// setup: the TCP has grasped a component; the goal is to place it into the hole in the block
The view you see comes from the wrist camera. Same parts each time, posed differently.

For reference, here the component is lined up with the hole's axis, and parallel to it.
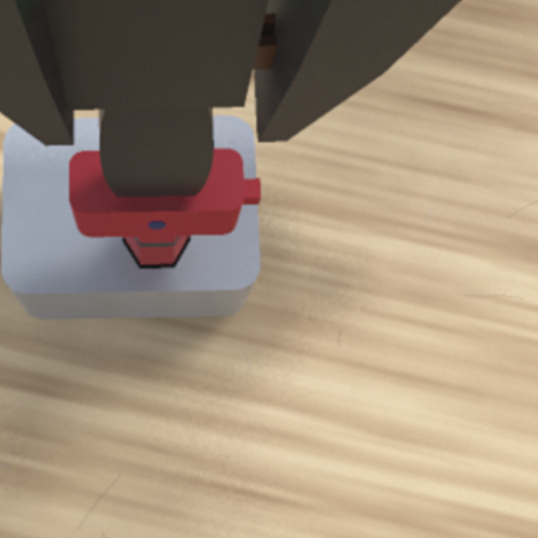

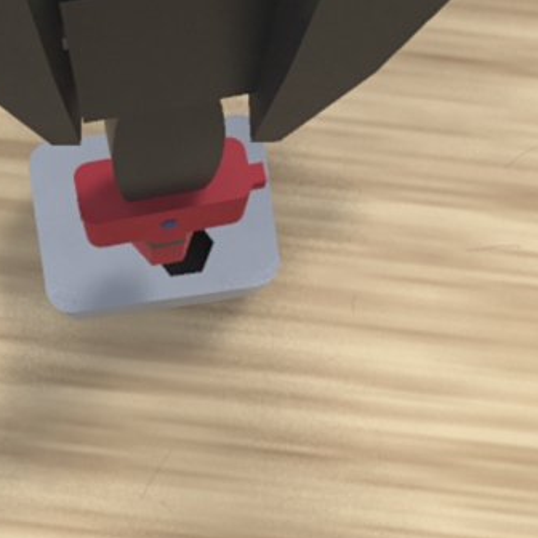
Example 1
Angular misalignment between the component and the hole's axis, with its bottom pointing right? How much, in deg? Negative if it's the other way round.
-0.7
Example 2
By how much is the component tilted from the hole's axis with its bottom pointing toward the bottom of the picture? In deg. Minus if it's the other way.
+10.8
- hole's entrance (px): (182, 246)
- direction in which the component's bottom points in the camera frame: [0.00, 0.15, 0.99]

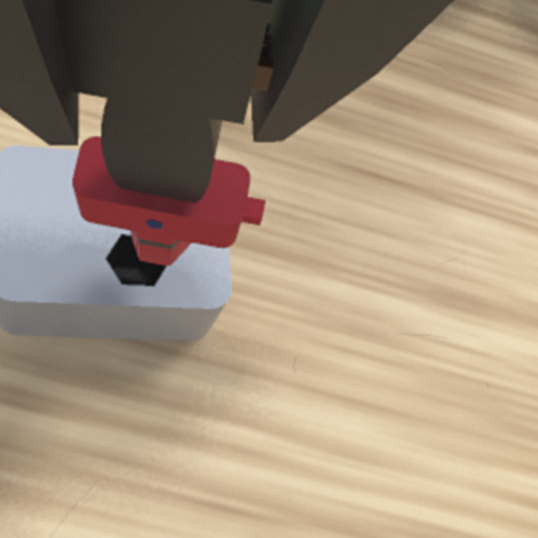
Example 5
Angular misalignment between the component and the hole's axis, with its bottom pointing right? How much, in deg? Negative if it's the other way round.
+6.7
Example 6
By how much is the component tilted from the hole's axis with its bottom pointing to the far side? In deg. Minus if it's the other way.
+9.8
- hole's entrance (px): (137, 260)
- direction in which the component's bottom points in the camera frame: [0.00, 0.15, 0.99]

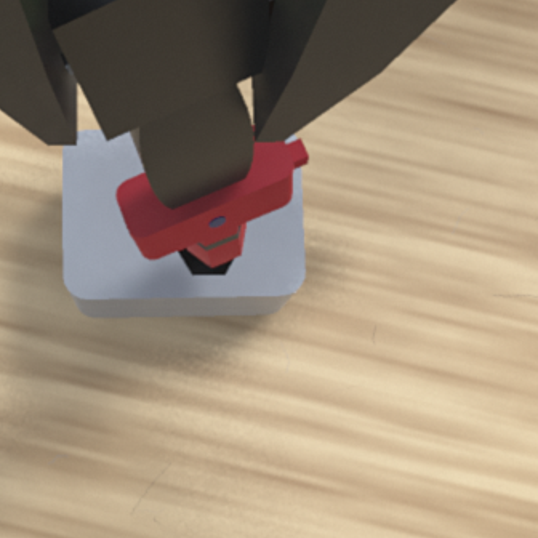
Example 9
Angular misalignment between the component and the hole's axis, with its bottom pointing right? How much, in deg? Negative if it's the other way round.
+11.8
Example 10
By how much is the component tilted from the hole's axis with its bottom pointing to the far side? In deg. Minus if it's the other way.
-1.2
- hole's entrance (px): (208, 247)
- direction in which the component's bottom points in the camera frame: [0.19, 0.16, 0.97]

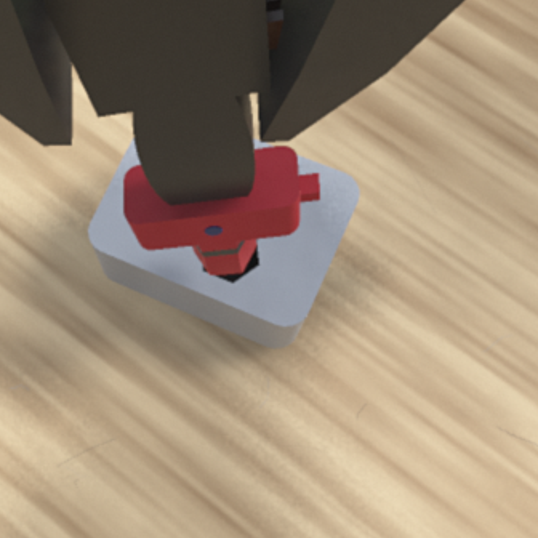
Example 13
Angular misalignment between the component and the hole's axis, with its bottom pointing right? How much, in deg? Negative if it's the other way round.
+8.1
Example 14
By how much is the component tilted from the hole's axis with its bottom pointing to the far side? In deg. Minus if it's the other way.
-1.7
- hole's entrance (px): (229, 252)
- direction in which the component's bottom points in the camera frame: [0.21, 0.21, 0.95]

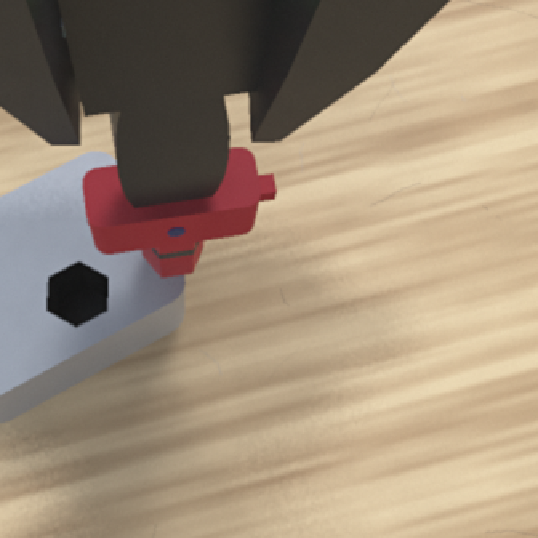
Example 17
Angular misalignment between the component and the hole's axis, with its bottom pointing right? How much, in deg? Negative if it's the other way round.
+0.2
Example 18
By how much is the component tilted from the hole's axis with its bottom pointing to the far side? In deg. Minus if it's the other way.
-0.6
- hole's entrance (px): (77, 293)
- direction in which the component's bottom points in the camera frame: [0.04, 0.21, 0.98]

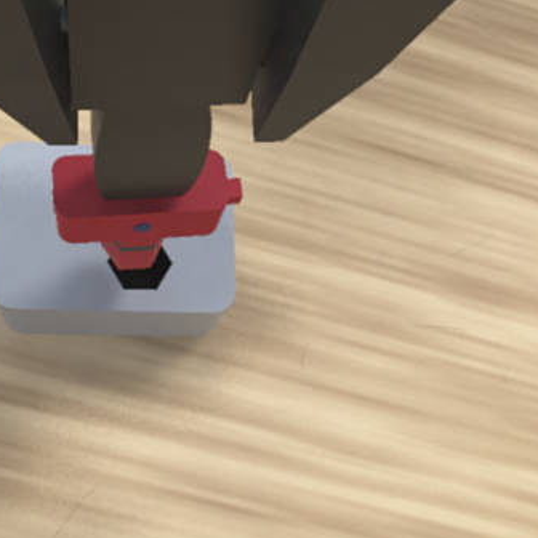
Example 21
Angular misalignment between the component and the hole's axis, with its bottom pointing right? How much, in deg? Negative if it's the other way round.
0.0
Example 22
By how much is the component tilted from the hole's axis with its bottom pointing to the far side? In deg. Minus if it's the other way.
0.0
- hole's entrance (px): (139, 262)
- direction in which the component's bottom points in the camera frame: [-0.11, 0.17, 0.98]
